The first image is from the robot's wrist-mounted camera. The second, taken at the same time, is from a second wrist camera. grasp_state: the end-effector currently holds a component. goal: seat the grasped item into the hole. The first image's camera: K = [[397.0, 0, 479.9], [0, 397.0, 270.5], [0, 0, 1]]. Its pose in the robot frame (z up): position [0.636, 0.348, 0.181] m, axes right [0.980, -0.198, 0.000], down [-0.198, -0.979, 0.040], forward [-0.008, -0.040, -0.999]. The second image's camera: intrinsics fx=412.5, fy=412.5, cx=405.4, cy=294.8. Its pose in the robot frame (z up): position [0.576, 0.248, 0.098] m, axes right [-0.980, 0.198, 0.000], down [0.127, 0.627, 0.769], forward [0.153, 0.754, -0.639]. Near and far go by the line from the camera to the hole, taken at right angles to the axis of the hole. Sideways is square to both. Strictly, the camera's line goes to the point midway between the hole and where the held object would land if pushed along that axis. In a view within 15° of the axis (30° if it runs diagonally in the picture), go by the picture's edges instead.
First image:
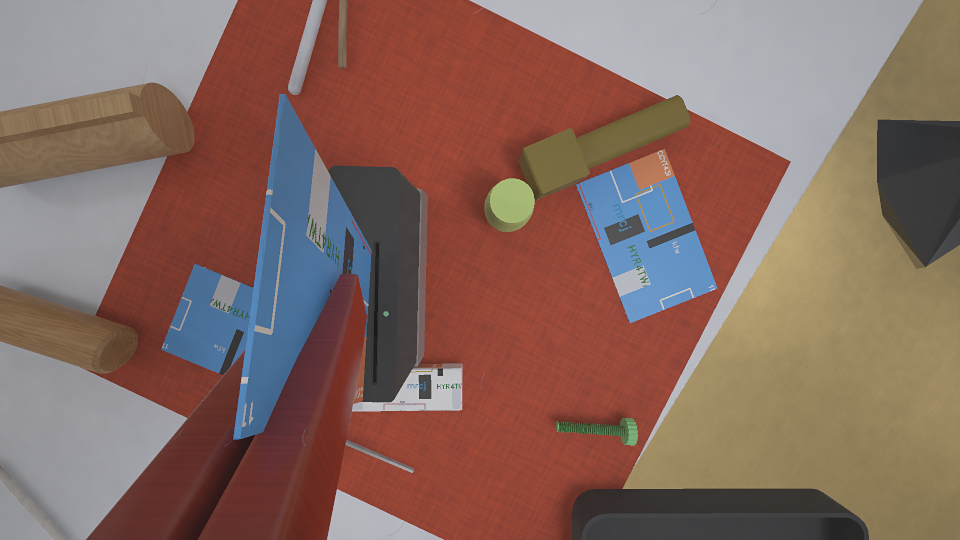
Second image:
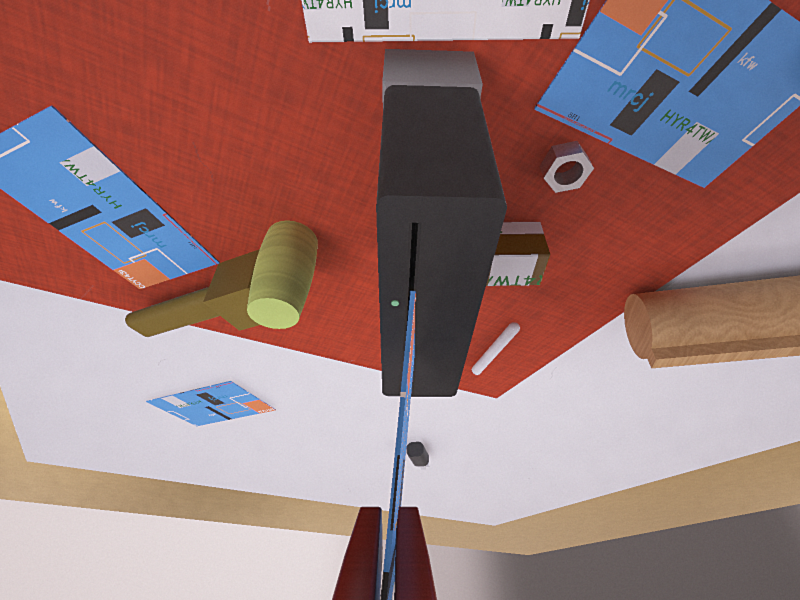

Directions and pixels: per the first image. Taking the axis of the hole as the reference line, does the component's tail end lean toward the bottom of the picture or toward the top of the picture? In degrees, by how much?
12 deg up
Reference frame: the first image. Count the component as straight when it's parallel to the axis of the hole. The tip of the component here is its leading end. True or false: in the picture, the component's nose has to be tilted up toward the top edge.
True
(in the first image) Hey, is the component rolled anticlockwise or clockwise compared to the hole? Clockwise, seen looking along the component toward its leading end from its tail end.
Anticlockwise
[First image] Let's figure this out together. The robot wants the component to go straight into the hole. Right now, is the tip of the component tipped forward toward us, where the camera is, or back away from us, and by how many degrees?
Back away from us, 14 degrees.
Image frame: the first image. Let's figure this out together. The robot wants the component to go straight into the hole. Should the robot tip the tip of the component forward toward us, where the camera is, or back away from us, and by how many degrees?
Forward toward us, 14 degrees.
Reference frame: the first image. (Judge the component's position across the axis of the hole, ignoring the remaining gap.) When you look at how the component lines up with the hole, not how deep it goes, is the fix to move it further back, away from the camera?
No
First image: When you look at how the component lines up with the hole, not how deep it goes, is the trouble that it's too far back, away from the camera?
Yes
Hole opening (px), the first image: (375, 313)
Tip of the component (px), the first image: (366, 322)
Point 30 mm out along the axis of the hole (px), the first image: (349, 327)
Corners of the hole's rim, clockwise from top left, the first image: (374, 245), (378, 245), (376, 380), (372, 380)
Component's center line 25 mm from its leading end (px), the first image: (350, 311)
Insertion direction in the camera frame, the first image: [0.00, -0.04, 1.00]
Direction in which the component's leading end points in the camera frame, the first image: [-0.09, 0.26, 0.96]
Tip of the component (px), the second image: (412, 333)
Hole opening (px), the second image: (410, 302)
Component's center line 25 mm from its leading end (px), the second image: (403, 438)
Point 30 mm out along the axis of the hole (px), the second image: (411, 408)
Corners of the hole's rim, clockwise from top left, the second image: (411, 228), (418, 228), (409, 354), (405, 354)
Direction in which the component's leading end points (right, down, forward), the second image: [0.09, -0.92, 0.38]
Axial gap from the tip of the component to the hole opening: 0.0109 m
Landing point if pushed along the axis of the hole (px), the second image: (412, 299)
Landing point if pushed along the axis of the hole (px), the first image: (374, 317)
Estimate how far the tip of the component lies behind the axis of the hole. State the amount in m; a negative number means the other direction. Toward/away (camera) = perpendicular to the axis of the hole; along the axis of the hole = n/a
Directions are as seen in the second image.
-0.0015
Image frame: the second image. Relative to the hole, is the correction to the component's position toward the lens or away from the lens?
Away from the lens
